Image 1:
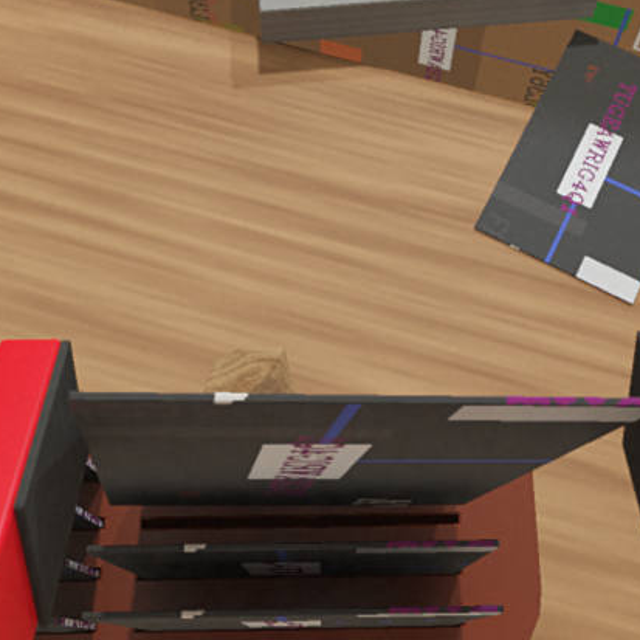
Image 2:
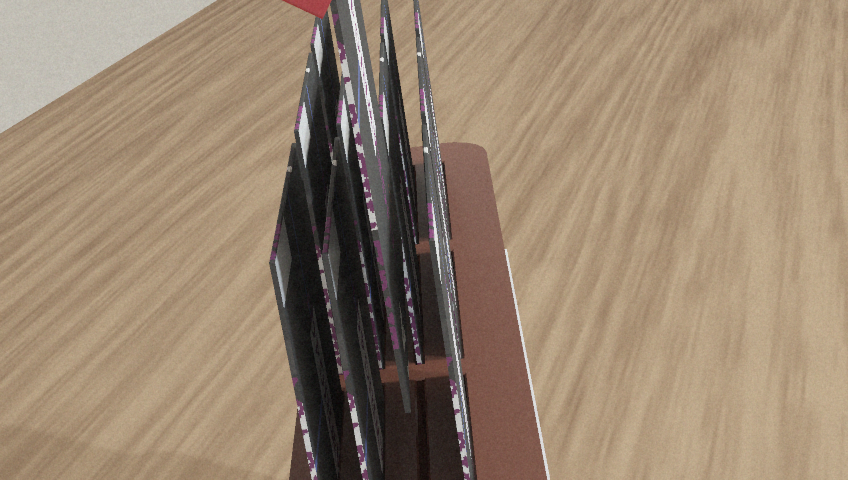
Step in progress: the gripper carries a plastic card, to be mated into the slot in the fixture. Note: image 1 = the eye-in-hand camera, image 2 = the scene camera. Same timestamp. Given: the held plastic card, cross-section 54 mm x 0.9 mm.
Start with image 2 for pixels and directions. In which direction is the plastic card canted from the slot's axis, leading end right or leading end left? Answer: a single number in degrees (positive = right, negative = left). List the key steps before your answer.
Leading end at (403, 320)
50 mm back along its center line: (355, 52)
If it were straight, that would be at (358, 40)
The difference has a component of 4.3 px left
At about 6.37 px/mm, that's 4.3 / 6.37 = 0.7 mm
Its tail end leans asin(0.7 / 50) = 1° that way, so its leading end points right
So: 1

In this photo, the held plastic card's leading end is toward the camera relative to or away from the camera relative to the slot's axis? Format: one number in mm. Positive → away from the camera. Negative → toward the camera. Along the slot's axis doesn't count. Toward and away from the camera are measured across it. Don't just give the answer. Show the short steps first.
Leading end at (403, 320), slot at (422, 451)
Gap along the axis ≈ 25.5 mm
Pushed straight in, it lands at (424, 447)
Its miss has a component of 3.7 px away from the camera
Scale that way ≈ 2.9 px/mm
Offset = 3.7 / 2.9 = 1.3 mm
So: 1.3

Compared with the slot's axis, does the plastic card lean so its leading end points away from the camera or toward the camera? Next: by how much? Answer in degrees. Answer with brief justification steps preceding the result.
Leading end at (403, 320)
50 mm back along its center line: (355, 52)
If it were straight, that would be at (358, 40)
The difference has a component of 9.2 px toward the camera
At about 1.65 px/mm, that's 9.2 / 1.65 = 5.6 mm
Its tail end leans asin(5.6 / 50) = 6° that way, so its leading end points away from the camera
So: away, 6 deg
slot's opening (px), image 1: (300, 521)
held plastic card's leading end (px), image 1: (289, 502)
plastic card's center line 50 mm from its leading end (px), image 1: (327, 456)
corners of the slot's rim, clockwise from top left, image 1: (145, 518), (454, 514), (454, 523), (144, 528)
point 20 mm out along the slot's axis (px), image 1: (298, 508)
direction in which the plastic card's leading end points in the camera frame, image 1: [-0.14, 0.43, 0.89]
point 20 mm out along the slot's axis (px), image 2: (406, 352)
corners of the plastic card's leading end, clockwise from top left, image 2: (397, 248), (402, 247), (410, 408), (405, 408)
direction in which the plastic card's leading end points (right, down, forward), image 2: [0.14, 0.86, 0.48]
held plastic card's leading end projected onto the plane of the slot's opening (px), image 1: (292, 519)
